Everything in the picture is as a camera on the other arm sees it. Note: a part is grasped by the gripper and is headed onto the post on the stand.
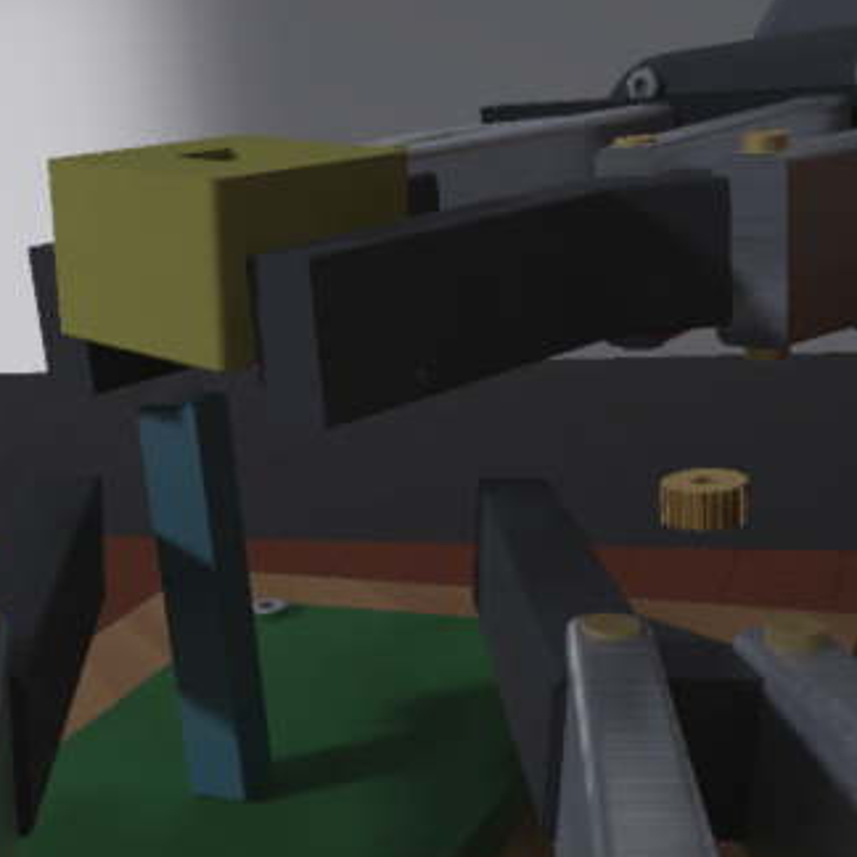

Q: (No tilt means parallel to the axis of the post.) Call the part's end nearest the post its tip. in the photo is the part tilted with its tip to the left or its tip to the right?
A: left

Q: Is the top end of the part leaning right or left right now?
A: Right

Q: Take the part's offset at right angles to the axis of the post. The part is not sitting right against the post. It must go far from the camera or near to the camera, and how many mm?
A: Far from the camera, by 9.2 mm.

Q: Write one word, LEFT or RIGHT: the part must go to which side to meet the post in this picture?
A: LEFT

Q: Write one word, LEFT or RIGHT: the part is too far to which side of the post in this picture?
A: RIGHT

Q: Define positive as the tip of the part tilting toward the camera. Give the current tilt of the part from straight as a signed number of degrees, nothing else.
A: -3
